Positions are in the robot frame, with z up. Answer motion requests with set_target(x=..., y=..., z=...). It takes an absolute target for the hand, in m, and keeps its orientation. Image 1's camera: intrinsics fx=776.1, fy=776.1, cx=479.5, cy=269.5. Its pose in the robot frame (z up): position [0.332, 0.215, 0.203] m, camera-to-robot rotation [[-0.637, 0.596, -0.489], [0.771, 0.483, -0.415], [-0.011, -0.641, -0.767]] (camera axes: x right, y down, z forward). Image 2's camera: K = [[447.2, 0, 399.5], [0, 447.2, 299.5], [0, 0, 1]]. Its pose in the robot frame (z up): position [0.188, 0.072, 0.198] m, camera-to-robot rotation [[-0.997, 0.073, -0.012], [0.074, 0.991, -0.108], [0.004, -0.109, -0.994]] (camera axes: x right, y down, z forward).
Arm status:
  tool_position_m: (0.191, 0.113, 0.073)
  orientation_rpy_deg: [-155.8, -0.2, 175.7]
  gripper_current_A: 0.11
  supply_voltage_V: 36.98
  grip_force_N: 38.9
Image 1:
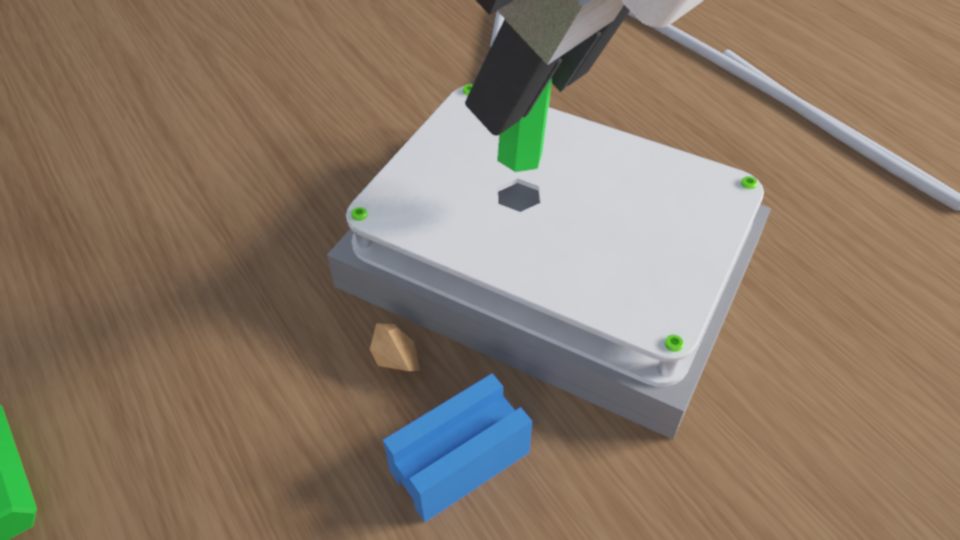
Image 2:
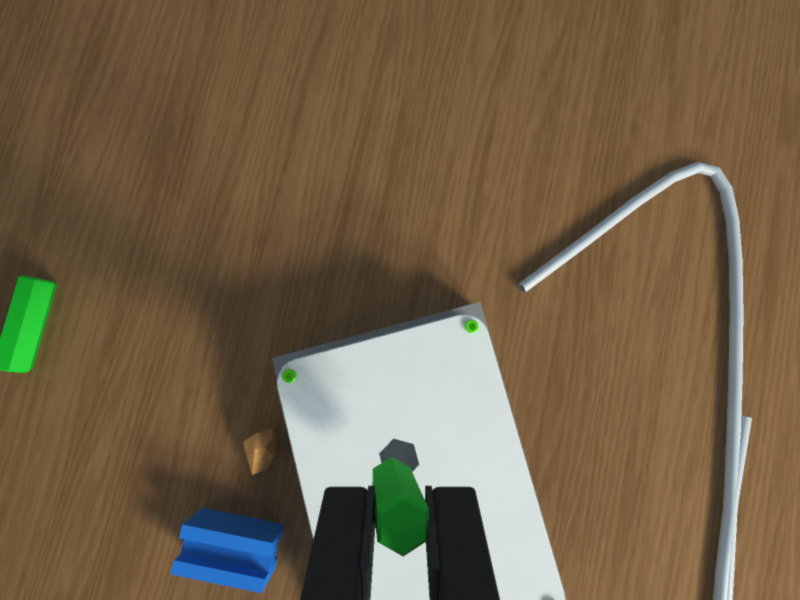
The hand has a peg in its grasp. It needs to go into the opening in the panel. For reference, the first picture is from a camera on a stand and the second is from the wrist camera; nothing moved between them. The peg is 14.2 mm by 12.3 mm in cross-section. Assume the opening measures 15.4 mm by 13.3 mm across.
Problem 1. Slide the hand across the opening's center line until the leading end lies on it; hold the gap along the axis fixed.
set_target(x=0.188, y=0.111, z=0.073)

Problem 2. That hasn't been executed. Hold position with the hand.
set_target(x=0.191, y=0.113, z=0.073)
